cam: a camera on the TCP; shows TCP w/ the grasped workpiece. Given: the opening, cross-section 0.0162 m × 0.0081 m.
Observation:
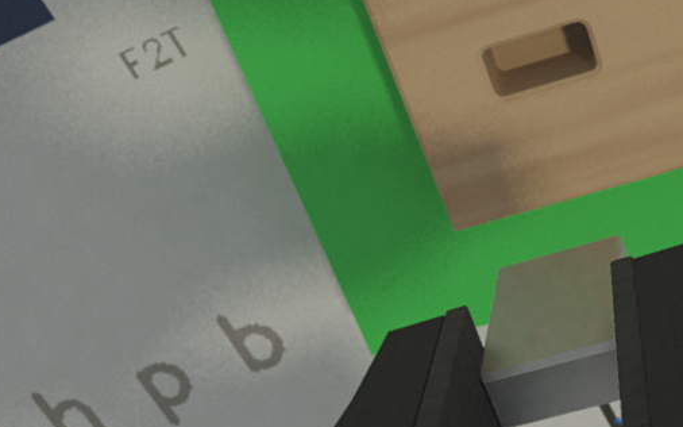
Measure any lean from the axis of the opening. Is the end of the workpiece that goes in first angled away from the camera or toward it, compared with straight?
away

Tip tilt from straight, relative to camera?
3° away from the camera.

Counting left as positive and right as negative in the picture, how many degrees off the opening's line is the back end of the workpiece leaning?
3°

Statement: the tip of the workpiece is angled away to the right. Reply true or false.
true

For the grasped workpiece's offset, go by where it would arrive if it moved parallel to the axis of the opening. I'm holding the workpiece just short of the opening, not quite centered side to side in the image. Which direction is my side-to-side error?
Rightward.

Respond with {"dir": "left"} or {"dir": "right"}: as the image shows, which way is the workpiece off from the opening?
{"dir": "right"}

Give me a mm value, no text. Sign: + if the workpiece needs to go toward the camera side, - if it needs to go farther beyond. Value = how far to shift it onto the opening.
10

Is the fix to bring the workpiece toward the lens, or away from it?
Toward the lens, 10 mm.
